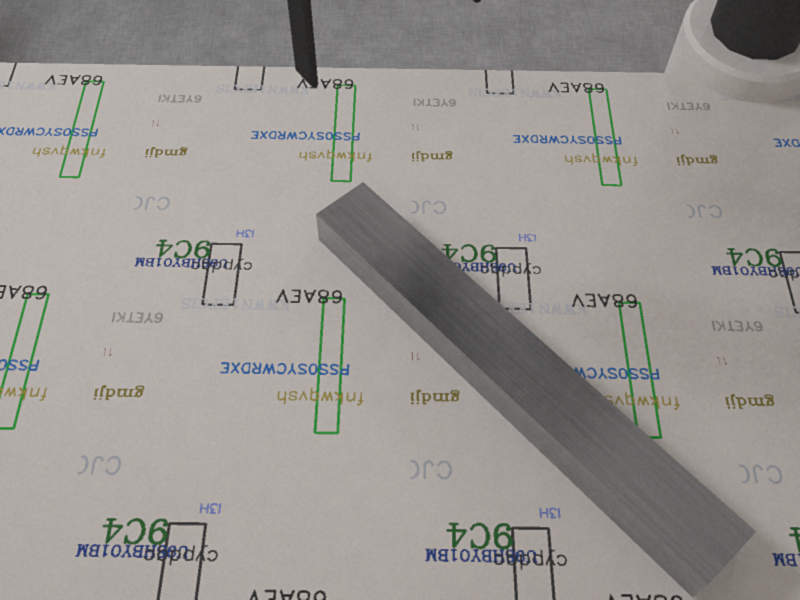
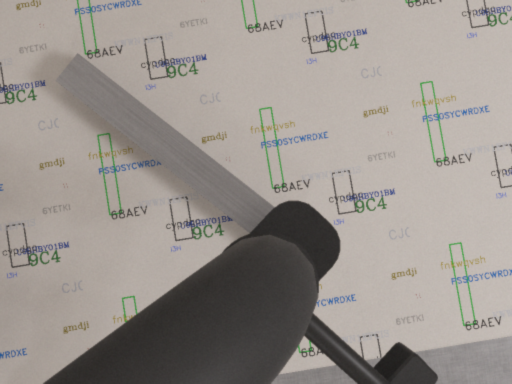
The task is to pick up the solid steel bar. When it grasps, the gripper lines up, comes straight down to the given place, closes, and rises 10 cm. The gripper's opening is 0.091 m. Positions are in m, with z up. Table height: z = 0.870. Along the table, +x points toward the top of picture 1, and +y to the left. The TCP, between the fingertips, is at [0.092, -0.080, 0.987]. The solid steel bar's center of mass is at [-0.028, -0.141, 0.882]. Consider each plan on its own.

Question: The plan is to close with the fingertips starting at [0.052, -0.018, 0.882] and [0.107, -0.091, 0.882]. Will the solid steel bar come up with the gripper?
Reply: No.

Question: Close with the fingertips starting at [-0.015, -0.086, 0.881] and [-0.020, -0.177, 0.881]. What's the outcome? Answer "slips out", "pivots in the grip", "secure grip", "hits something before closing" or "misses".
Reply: slips out
